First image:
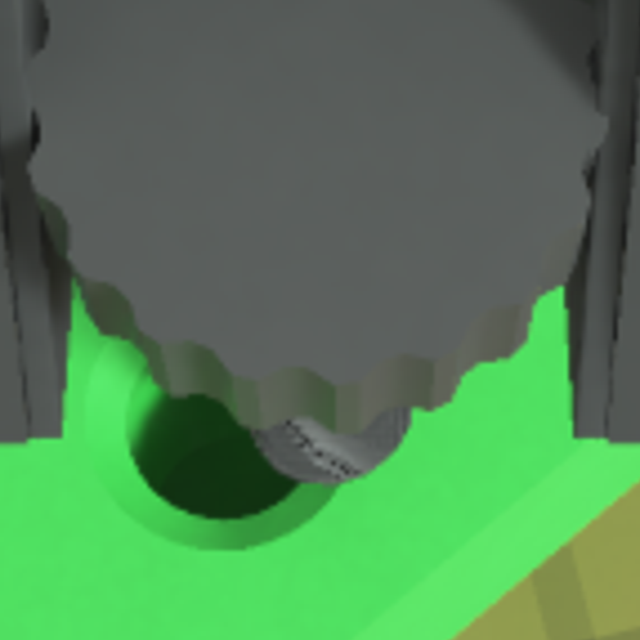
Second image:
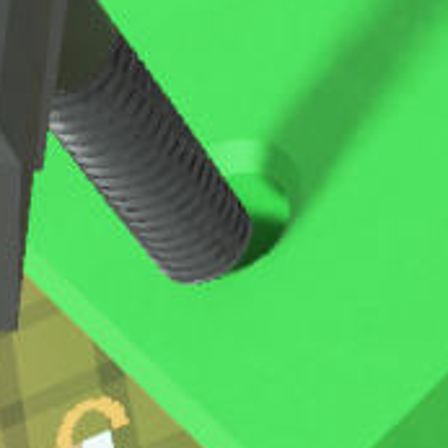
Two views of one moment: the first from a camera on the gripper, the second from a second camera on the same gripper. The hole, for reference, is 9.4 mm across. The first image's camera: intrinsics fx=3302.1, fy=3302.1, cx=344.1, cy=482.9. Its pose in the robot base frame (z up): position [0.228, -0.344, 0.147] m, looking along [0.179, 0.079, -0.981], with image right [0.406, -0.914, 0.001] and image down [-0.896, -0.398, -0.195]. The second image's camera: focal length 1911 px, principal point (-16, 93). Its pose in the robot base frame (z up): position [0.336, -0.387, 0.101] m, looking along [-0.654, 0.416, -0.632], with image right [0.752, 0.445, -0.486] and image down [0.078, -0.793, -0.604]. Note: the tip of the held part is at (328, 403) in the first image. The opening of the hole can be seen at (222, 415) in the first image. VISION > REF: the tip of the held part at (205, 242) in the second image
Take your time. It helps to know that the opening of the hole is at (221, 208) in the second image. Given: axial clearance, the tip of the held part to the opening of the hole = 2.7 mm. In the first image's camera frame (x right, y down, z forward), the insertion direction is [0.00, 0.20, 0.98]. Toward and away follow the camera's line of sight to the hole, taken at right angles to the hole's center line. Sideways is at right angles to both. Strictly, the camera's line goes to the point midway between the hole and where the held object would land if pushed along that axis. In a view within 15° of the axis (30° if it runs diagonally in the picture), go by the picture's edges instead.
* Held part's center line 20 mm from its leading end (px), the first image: (323, 296)
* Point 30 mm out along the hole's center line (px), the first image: (194, 245)
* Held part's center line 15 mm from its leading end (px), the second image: (114, 120)
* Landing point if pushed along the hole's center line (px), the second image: (220, 262)
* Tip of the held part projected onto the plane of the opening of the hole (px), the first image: (328, 415)

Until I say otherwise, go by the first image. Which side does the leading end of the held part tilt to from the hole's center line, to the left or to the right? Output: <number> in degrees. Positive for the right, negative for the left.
0.3
